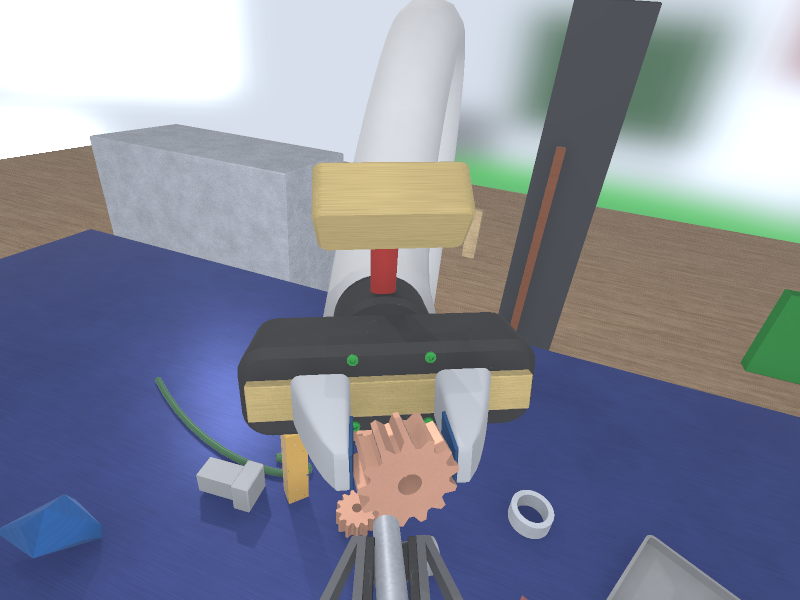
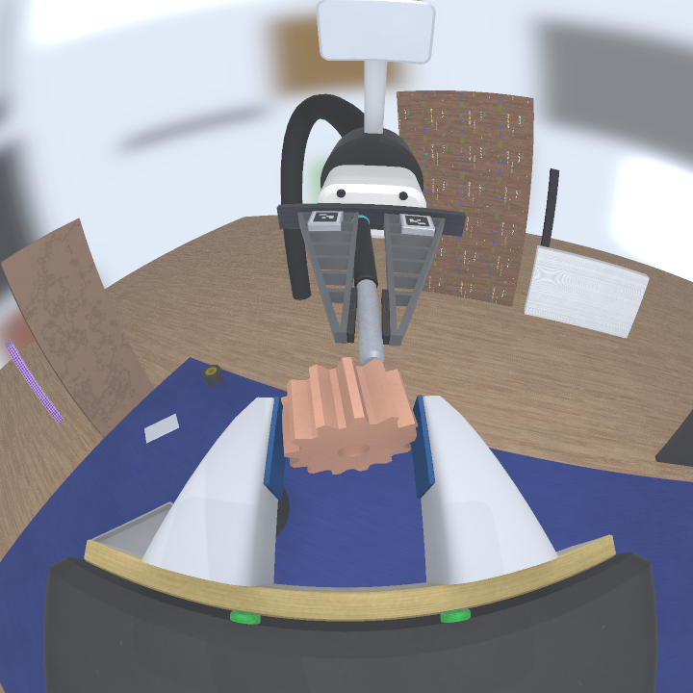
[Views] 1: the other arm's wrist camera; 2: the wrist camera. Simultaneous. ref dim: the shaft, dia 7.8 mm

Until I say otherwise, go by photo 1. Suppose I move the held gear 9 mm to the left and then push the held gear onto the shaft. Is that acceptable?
Not yet. Swing the held gear's back end 8.9° to the right, pivoting on its leading end. Then make that move, and guide it straight on.
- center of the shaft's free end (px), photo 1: [385, 521]
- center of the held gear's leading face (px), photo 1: [409, 484]
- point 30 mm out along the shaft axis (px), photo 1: [380, 455]
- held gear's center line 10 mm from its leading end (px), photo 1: [402, 464]
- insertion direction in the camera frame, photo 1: [0.10, 0.32, -0.94]
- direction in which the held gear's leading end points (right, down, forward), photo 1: [0.25, 0.32, -0.91]
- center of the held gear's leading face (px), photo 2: [343, 397]
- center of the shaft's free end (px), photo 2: [372, 362]
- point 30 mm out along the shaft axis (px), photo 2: [378, 454]
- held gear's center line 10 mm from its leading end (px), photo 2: [349, 429]
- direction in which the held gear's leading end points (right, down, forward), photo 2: [-0.16, -0.73, 0.66]
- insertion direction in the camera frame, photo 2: [0.00, -0.75, 0.66]
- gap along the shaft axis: 13 mm
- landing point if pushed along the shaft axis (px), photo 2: [343, 360]
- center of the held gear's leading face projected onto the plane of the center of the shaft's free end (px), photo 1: [415, 516]
